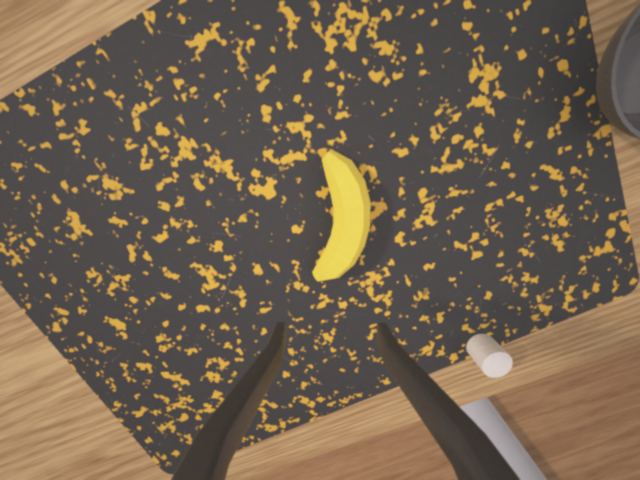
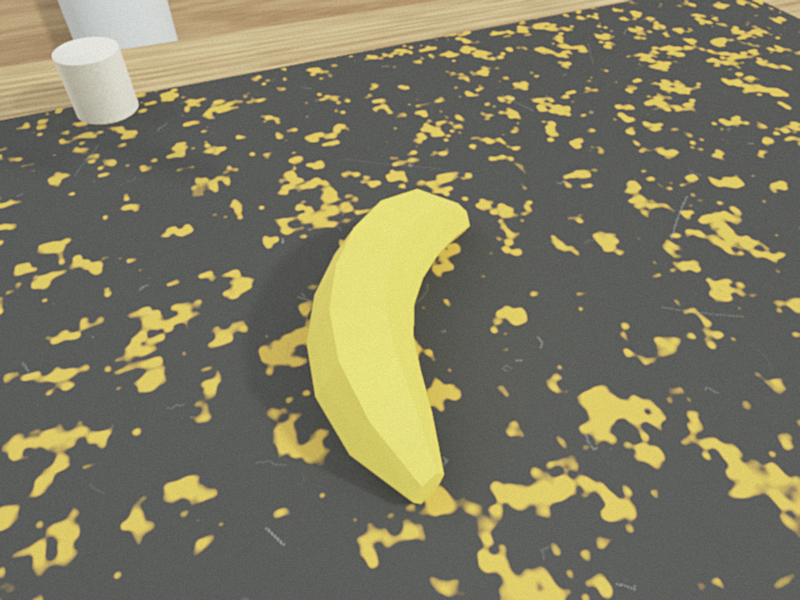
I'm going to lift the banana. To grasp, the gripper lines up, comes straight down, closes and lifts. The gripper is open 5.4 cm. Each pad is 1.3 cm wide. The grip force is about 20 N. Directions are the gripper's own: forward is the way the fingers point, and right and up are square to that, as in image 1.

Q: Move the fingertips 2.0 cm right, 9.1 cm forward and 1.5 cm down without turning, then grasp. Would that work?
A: No
